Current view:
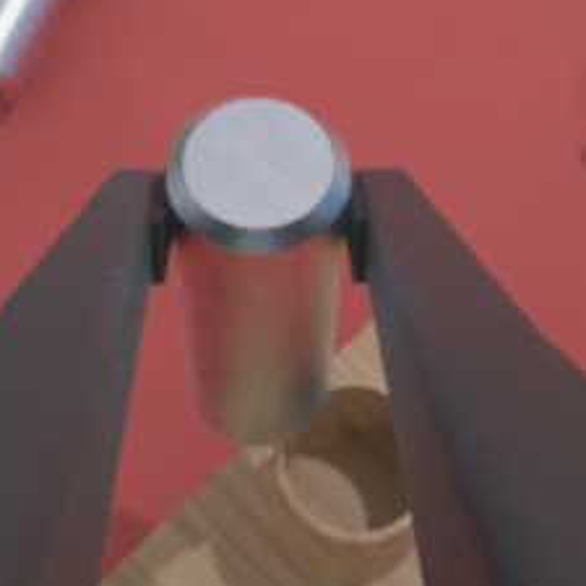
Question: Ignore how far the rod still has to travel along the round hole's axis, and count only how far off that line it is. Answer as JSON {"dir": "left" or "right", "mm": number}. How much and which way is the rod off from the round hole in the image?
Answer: {"dir": "left", "mm": 15}

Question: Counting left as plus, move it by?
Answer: -15 mm

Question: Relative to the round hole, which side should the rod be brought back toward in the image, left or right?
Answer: Right

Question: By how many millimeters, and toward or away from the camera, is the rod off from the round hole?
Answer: 9 mm away from the camera.
